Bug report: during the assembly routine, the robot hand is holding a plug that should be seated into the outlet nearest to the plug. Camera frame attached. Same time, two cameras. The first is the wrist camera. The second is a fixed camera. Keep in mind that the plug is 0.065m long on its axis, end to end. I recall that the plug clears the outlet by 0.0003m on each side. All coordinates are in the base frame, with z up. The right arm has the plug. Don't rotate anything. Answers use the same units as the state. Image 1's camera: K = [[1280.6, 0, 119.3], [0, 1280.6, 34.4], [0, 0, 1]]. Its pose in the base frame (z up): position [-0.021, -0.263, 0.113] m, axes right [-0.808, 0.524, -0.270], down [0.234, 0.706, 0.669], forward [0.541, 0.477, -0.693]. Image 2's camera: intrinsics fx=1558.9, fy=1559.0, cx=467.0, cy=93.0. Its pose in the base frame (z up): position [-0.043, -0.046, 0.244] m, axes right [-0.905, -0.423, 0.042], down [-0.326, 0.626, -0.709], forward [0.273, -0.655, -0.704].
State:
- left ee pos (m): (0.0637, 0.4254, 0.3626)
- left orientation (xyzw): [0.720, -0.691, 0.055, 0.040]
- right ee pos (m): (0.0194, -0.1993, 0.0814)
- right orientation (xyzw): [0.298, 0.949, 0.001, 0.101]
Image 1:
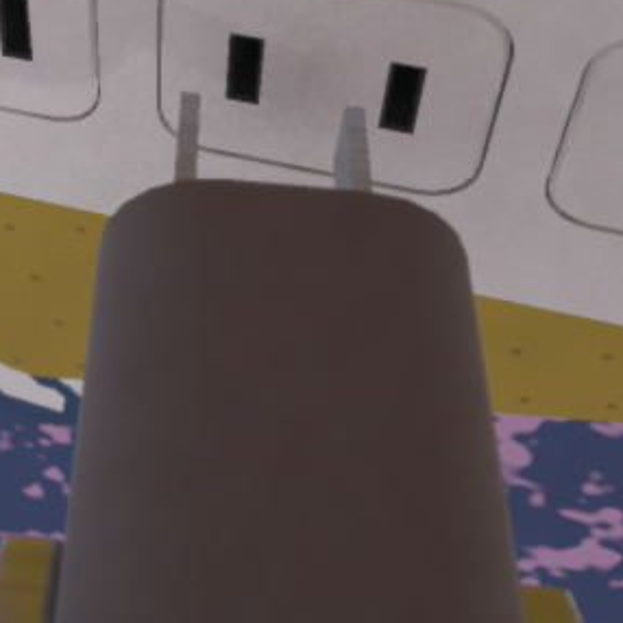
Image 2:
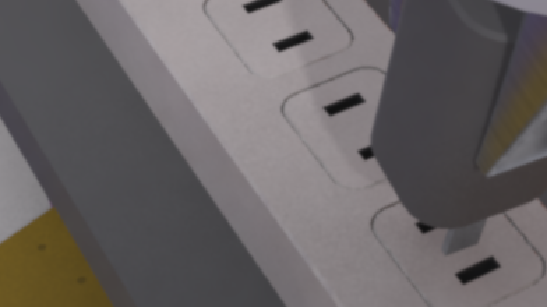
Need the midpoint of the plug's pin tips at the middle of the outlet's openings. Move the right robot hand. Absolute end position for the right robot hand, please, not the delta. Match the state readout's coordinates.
(0.0158, -0.1985, 0.0770)
